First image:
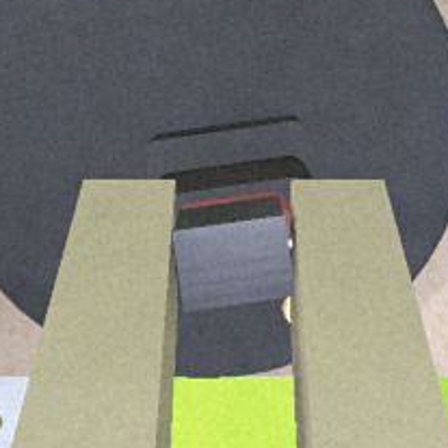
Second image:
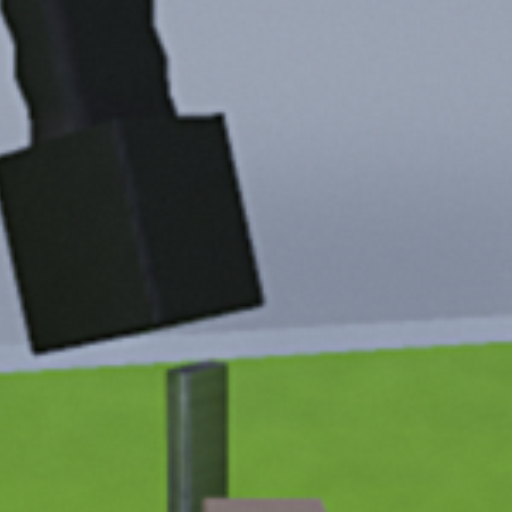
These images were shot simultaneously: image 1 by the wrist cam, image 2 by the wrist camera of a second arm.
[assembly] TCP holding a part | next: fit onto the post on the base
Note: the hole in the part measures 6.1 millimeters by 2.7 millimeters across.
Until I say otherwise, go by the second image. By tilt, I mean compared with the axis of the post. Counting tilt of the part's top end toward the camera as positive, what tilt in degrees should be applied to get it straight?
10°

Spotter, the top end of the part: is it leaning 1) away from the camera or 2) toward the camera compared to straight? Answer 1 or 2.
1

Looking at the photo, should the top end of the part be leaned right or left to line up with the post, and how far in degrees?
Right, 12°

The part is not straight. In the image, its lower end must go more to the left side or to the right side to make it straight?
left

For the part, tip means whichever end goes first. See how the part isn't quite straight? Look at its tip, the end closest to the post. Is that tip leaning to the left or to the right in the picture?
Right

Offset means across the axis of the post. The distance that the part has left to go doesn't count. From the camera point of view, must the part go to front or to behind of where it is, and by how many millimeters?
To front, 3 mm

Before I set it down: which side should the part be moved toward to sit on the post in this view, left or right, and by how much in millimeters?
Right, 4 millimeters
